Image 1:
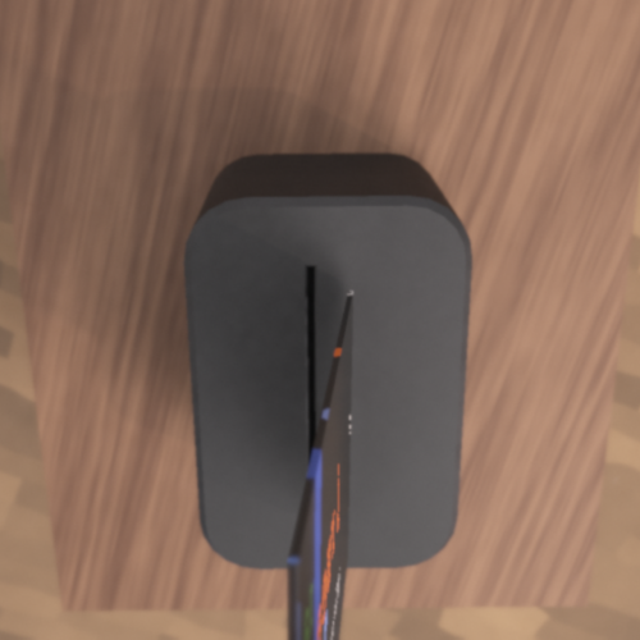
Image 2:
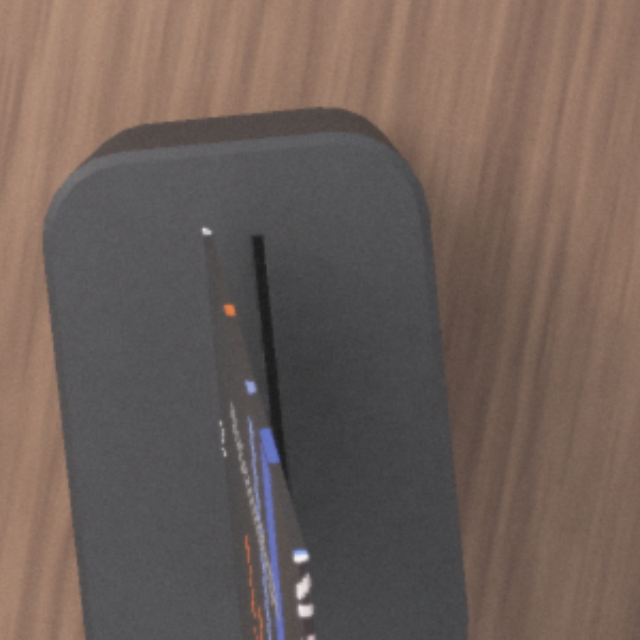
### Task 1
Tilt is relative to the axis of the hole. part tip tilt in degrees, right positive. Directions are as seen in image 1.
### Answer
6

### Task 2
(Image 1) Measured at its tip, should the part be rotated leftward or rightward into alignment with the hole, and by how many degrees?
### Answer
Leftward, 6°

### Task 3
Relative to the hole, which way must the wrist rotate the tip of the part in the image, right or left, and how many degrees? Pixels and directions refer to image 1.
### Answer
Left, 6 degrees

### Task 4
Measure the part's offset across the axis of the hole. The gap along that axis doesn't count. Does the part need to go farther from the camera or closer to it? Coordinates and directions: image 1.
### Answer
Closer to the camera, by 4 mm.

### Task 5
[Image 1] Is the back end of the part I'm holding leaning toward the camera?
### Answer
Yes.

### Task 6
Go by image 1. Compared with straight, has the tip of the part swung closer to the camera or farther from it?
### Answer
farther

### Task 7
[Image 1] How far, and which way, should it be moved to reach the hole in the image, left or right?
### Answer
7 mm left

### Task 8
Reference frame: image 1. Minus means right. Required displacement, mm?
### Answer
7 mm
